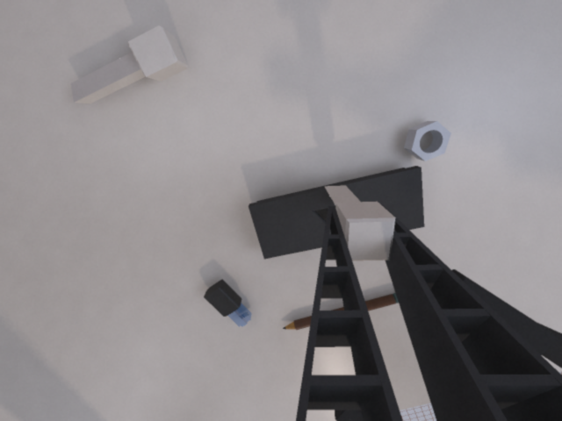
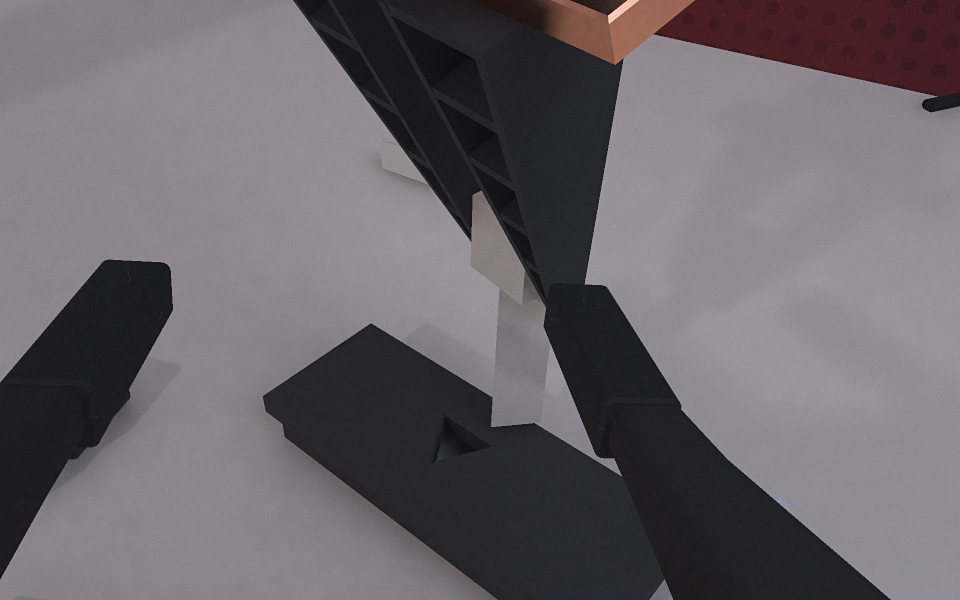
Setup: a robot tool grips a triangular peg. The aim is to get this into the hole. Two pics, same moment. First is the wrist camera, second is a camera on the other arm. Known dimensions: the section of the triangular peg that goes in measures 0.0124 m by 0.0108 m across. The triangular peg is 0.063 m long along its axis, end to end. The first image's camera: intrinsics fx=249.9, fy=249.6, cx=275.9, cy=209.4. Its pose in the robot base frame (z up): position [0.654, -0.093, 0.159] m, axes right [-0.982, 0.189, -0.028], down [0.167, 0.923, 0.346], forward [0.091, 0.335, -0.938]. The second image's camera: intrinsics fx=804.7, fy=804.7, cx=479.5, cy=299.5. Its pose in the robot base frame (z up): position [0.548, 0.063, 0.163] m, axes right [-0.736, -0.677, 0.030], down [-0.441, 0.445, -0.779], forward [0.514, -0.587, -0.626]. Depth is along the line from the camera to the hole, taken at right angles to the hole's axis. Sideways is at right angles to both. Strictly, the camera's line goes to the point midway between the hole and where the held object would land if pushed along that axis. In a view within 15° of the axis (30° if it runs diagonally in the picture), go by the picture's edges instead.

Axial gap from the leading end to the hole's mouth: 1.4 mm
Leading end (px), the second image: (513, 414)
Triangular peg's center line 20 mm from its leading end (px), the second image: (518, 355)
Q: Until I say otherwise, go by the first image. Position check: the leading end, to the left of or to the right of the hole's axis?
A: Right
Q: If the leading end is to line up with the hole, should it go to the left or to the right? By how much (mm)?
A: Left, 10.1 mm
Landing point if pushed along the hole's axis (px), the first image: (334, 191)
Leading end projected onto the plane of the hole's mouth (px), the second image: (512, 418)
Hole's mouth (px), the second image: (456, 439)
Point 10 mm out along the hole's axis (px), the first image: (330, 221)
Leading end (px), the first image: (334, 191)
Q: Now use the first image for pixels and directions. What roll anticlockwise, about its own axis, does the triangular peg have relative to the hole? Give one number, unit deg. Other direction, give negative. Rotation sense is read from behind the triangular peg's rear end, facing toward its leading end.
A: -11.5
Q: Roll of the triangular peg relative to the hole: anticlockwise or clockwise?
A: Clockwise
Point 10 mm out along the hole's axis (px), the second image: (457, 410)
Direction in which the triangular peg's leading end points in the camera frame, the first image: [0.03, -0.34, 0.94]
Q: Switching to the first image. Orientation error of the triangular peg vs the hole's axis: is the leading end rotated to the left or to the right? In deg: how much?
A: Left, 0.2°
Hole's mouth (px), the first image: (327, 215)
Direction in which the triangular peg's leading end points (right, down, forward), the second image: [-0.03, 0.78, 0.63]
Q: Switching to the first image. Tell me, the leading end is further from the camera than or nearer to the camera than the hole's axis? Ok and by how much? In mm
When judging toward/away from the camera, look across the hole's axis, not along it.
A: Nearer, 11.9 mm
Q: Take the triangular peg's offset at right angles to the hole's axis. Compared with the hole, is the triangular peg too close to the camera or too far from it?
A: Too close
